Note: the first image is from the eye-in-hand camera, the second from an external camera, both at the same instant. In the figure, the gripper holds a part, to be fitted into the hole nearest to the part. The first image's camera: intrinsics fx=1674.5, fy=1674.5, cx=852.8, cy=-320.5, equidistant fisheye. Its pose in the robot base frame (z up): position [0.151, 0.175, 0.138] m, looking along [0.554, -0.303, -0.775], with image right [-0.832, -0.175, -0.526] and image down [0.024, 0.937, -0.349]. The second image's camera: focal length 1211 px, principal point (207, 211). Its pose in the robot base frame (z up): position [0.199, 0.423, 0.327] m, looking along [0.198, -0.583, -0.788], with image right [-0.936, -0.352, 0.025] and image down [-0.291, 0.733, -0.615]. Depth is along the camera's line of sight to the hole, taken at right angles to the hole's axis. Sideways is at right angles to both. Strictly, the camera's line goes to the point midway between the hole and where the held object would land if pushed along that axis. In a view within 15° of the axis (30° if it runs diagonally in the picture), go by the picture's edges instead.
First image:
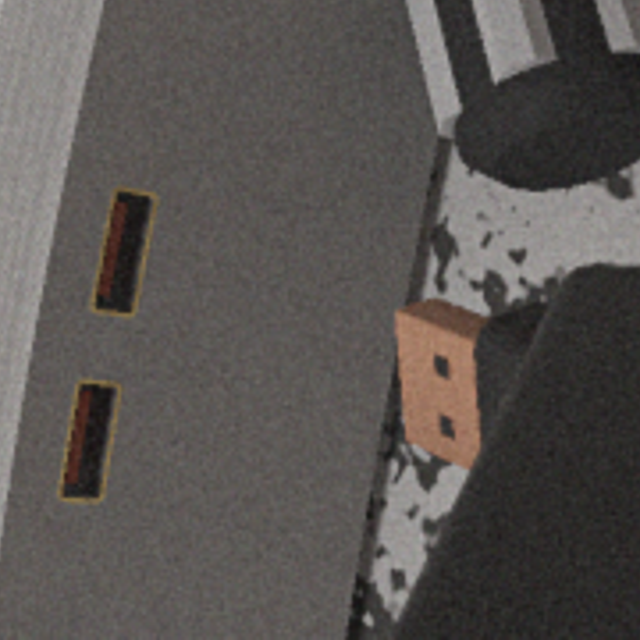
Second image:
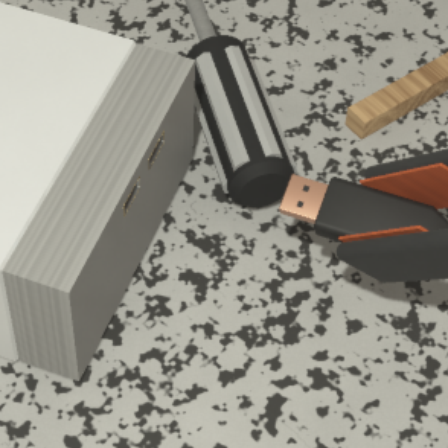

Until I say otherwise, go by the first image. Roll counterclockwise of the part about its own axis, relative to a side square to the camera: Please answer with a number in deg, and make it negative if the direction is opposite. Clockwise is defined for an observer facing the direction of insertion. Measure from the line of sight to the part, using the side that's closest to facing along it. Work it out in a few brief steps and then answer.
Across its leading end, its midline runs from (414, 302) to (425, 434)
Square to the camera, that would run from (447, 303) to (392, 434)
So it's rolled about 35° counterclockwise
So: 35
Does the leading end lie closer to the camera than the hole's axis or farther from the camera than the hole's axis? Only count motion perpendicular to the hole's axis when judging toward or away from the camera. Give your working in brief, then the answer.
The first image: leading end at (420, 369), hole at (124, 252)
The second image: leading end at (286, 193), hole at (156, 150)
Let g be the gap along the axis, d the offset away from the first image's camera, and s the offset downward in the first image
s ≈ -0.3 mm
In the first image it looks 25.7 mm out along the axis: 0.57 g + 0.82 d = 25.7
In the second image it looks 41.5 mm out along the axis: 0.97 g + 0.16 d - 0.19 s = 41.5
Solving: g = 42.4 mm, d = 1.9 mm
So: Farther
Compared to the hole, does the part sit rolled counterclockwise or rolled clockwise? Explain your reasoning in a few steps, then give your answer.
Across its leading end, its midline runs from (414, 302) to (425, 434)
Matched to the hole, that would run from (435, 299) to (405, 437)
So it's rolled about 21° counterclockwise
So: Counterclockwise
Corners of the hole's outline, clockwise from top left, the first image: (116, 190), (154, 197), (132, 313), (93, 308)
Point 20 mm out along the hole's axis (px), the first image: (240, 302)
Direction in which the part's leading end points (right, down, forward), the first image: [-0.81, 0.01, 0.59]
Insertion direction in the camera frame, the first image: [-0.83, 0.02, 0.55]
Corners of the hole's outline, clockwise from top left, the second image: (163, 131), (163, 141), (149, 168), (149, 159)
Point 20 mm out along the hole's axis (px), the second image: (216, 168)
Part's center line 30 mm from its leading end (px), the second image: (380, 222)
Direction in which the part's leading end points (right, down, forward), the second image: [-0.92, -0.29, 0.25]
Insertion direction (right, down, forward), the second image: [-0.94, -0.29, 0.20]
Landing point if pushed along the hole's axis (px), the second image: (156, 154)
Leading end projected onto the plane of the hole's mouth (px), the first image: (139, 256)
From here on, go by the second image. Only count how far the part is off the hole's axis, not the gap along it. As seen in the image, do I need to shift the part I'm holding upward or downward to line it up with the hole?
upward
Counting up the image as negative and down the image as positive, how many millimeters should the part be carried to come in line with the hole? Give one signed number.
-1.2 mm
